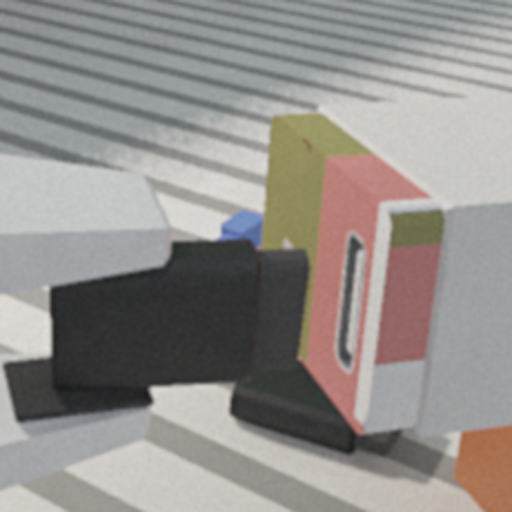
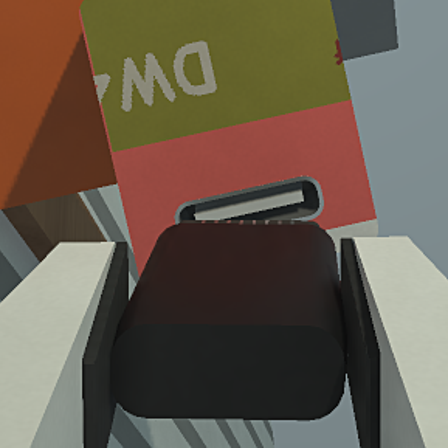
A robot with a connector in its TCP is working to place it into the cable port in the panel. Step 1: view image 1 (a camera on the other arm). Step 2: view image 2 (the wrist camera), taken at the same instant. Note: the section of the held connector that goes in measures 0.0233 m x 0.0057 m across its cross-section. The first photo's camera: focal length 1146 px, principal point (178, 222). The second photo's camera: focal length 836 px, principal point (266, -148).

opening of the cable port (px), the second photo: (249, 210)
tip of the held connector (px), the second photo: (248, 238)
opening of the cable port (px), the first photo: (350, 303)
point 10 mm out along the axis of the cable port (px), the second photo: (249, 240)
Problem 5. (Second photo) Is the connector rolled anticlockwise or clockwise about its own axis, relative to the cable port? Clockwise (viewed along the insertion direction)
clockwise
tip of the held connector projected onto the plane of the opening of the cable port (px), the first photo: (350, 304)
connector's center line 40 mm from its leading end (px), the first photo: (58, 320)
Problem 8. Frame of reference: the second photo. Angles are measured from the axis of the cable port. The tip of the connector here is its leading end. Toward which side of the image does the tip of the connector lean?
Right
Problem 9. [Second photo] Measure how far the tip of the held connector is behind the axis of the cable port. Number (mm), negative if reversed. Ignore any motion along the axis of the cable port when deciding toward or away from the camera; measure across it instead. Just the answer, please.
0.1
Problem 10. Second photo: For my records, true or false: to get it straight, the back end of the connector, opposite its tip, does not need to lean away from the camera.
False
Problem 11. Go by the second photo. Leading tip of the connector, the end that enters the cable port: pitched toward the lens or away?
Away
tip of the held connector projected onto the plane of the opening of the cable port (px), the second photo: (248, 211)
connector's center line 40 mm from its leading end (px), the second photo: (228, 365)
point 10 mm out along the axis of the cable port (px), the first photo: (295, 308)
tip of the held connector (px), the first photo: (300, 309)
